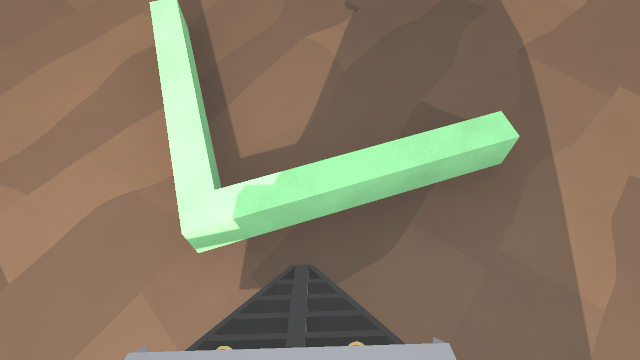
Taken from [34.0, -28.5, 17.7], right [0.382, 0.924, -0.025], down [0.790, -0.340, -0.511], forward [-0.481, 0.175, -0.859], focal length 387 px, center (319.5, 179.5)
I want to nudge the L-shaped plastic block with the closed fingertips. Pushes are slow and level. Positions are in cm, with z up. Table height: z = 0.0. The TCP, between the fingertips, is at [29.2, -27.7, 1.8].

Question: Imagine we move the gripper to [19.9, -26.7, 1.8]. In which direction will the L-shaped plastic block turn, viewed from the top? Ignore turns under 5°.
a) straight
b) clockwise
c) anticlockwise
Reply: a
